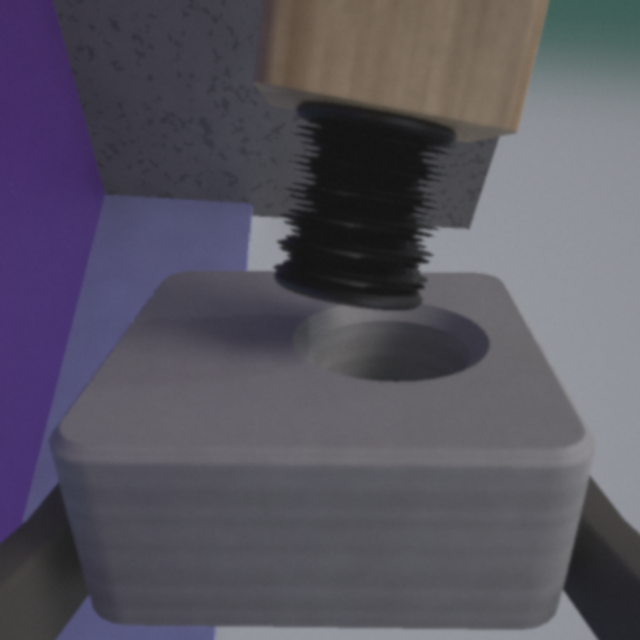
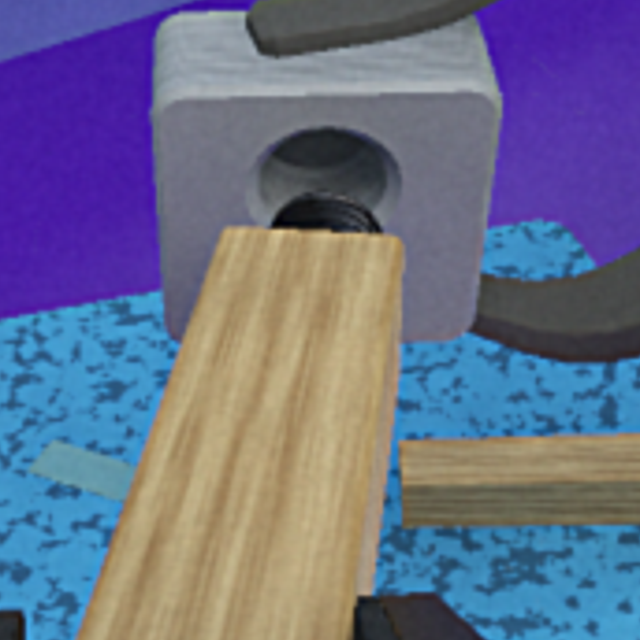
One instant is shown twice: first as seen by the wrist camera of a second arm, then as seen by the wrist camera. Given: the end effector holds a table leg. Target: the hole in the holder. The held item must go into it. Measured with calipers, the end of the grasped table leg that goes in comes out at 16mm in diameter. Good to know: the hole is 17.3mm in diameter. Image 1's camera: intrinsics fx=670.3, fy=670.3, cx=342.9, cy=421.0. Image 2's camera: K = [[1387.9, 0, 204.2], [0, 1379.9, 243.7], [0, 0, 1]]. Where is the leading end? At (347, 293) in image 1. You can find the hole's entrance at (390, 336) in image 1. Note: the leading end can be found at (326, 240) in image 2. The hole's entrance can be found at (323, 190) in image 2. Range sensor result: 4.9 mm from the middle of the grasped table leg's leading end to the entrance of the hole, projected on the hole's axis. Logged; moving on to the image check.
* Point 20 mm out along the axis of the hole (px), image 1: (399, 134)
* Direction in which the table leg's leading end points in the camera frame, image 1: [-0.17, 0.93, 0.34]
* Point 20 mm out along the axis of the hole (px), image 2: (335, 290)
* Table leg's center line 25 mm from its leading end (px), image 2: (302, 346)
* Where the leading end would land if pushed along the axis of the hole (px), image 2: (323, 217)
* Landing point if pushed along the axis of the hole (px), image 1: (347, 336)

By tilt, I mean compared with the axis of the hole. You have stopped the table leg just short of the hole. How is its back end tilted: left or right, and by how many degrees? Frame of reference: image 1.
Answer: Right, 9°

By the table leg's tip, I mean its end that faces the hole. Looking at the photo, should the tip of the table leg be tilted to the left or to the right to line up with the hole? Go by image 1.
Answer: To the right.

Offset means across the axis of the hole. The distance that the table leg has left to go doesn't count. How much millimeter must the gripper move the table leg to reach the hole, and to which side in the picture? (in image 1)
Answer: 5 mm to the right

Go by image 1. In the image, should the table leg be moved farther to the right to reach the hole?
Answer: Yes

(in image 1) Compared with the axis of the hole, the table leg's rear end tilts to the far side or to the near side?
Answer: Far side

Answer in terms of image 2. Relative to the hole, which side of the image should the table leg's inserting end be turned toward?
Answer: Left

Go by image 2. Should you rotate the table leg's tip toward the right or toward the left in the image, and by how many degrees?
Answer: Toward the left, 10°
